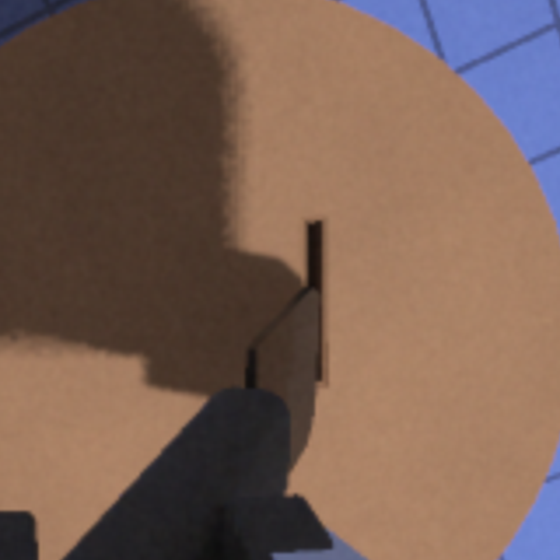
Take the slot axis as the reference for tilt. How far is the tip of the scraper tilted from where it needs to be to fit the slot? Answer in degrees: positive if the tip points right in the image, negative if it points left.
+13°
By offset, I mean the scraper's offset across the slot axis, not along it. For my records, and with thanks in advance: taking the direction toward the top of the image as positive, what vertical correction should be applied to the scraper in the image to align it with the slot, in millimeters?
+6.7 mm
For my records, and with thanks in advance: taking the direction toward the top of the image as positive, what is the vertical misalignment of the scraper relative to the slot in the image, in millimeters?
-6.7 mm
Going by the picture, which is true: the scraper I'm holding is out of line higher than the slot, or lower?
lower
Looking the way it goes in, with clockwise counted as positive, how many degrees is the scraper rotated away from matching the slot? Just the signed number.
+3
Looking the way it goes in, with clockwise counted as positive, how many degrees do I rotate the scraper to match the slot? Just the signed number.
-3
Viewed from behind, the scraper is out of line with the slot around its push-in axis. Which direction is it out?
Clockwise
